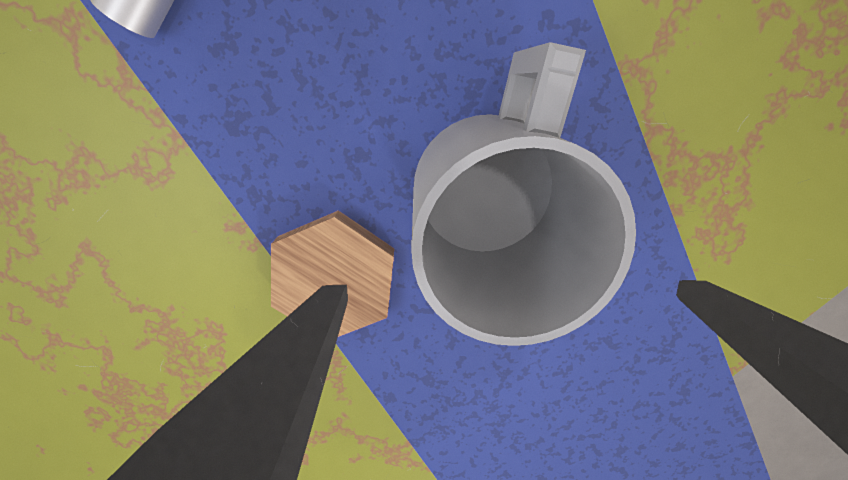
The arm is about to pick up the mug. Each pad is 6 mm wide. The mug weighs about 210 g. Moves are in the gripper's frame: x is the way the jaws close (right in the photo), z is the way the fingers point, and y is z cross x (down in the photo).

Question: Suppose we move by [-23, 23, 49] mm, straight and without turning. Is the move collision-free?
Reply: No
